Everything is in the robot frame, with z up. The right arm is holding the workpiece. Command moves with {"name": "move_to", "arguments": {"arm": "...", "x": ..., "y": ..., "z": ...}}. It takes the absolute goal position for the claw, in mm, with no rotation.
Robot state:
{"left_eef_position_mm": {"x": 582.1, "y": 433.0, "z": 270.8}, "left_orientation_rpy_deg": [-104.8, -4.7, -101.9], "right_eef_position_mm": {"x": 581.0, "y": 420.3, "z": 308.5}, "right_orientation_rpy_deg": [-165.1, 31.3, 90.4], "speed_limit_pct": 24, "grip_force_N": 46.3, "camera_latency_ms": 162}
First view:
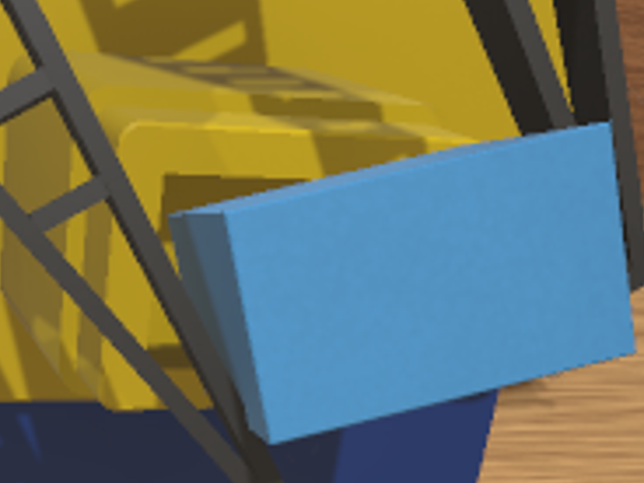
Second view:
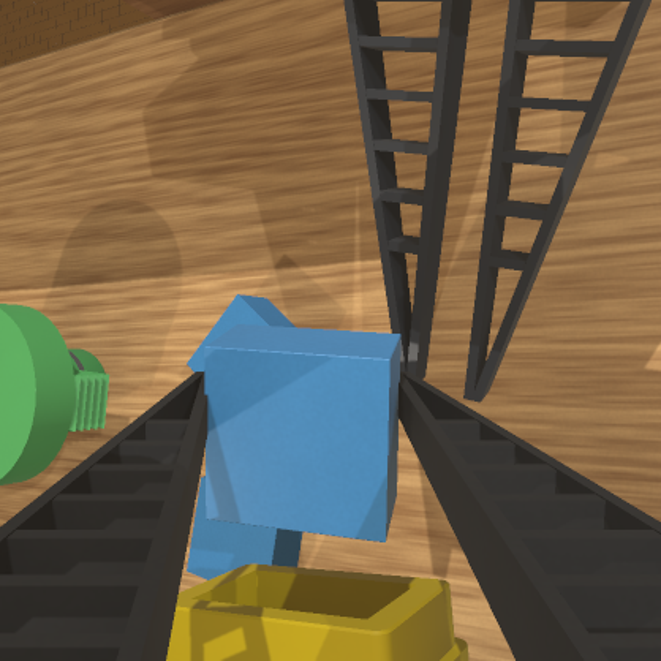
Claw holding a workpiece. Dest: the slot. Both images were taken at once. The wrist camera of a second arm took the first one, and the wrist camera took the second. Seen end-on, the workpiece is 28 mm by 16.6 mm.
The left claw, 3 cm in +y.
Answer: {"name": "move_to", "arguments": {"arm": "left", "x": 582.1, "y": 463.0, "z": 270.8}}
